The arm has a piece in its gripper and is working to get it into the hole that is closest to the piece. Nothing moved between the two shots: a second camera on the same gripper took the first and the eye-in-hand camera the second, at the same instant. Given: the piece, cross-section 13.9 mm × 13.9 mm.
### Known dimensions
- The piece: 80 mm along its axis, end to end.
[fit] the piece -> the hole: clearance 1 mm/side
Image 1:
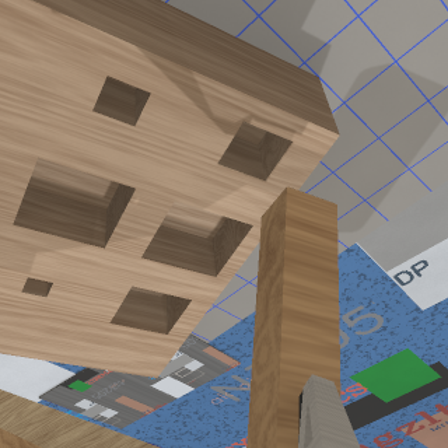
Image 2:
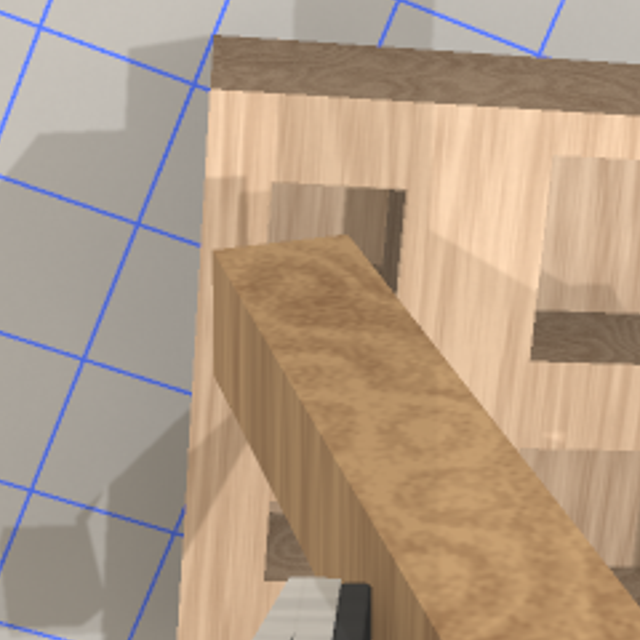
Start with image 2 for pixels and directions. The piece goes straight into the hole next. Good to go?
No. Tilt the piece's rear end 13.2° to the left and 6.5° toward the viewer, pivoting on its tip. Twist it 4.4° clockwise, as seen from its rear end. Shift the piece 6.7 mm to the right and 5.5 mm away from the viewer. Then slide it straight in.
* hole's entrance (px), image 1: (255, 153)
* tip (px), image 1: (298, 207)
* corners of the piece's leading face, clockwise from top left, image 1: (288, 186), (332, 202), (308, 226), (266, 212)
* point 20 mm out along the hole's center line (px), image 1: (264, 200)
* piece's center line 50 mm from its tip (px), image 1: (294, 403)
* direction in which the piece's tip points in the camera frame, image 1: [0.02, -0.85, 0.52]
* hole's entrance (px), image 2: (334, 250)
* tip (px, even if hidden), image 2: (278, 300)
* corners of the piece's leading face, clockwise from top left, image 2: (219, 253), (336, 239), (334, 345), (220, 361)
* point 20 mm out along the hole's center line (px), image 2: (345, 311)
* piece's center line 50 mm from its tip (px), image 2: (452, 575)
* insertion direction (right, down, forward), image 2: [-0.18, -0.26, 0.95]
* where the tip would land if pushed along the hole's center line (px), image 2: (273, 214)
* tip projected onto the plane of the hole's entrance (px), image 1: (281, 138)
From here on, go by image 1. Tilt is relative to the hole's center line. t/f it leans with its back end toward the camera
false
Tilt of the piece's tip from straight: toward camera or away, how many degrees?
Toward, 8.5°
